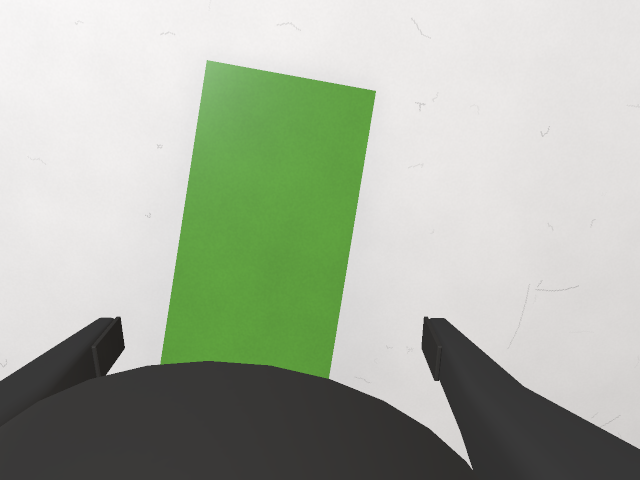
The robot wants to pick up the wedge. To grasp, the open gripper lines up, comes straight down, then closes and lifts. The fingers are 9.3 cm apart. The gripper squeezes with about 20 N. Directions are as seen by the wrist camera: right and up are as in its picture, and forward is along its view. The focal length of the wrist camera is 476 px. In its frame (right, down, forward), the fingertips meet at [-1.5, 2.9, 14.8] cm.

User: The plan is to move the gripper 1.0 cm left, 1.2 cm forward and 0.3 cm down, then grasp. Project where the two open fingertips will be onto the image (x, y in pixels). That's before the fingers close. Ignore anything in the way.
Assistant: [108, 334] and [385, 334]

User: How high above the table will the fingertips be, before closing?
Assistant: 1.2 cm

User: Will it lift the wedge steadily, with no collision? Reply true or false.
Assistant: true
